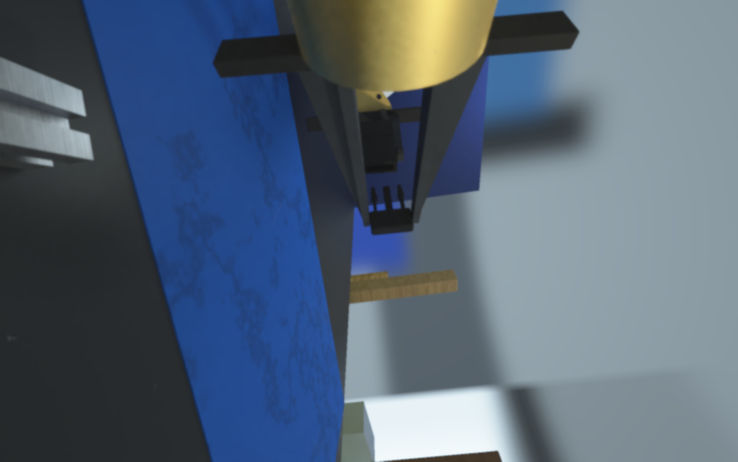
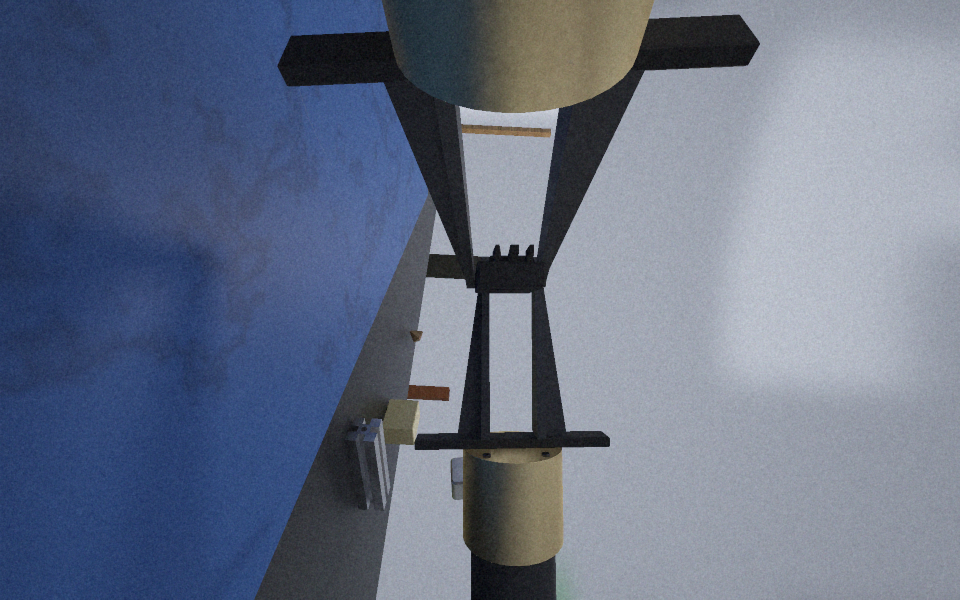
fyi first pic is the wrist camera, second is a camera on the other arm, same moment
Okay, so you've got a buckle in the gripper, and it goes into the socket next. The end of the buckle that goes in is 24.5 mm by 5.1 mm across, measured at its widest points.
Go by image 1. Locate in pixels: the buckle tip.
(386, 188)
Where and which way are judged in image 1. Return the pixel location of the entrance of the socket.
(375, 168)
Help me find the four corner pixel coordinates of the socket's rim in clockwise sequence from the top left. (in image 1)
(356, 166), (393, 164), (393, 170), (357, 172)
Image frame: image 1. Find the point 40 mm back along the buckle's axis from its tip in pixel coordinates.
(392, 230)
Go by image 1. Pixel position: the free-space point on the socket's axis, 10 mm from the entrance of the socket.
(375, 179)
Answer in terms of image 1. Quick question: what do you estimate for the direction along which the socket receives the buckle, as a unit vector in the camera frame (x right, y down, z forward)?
[-0.05, -0.87, 0.49]
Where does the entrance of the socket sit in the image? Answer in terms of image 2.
(502, 283)
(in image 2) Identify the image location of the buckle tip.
(514, 248)
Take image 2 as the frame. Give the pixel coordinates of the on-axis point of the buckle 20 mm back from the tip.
(511, 259)
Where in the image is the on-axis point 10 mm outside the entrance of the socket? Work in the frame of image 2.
(501, 284)
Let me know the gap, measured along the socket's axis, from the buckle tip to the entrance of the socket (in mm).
2.4 mm
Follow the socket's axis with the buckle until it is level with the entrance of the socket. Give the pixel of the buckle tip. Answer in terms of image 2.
(515, 247)
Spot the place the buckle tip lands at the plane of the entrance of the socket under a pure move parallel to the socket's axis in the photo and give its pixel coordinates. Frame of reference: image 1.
(385, 185)
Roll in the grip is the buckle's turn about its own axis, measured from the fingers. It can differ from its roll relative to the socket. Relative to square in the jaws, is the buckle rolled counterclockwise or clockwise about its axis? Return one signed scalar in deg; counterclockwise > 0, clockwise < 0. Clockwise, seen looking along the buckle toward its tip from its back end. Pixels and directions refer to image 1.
0
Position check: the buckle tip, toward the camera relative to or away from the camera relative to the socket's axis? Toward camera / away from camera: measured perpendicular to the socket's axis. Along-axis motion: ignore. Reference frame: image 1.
Away
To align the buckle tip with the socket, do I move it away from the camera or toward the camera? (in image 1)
Toward
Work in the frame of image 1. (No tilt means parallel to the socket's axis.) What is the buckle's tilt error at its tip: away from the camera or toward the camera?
The tip is off by 8° away from the camera.
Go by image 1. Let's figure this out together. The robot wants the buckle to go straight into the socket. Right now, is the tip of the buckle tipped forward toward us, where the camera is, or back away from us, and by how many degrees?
Back away from us, 8 degrees.
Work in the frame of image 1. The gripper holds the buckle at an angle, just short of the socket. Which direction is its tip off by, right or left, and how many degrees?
Left, 2 degrees
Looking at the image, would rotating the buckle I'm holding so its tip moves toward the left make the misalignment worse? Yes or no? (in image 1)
Yes
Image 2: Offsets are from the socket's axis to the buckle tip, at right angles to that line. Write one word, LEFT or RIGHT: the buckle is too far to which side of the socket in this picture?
RIGHT
